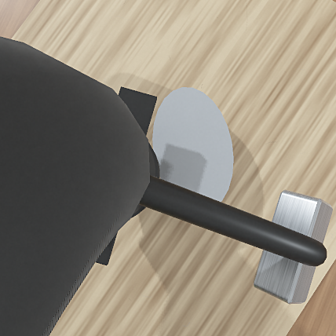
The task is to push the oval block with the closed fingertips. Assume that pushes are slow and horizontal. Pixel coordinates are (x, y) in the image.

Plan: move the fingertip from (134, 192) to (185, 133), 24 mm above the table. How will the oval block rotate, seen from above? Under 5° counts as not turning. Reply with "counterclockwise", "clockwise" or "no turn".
clockwise
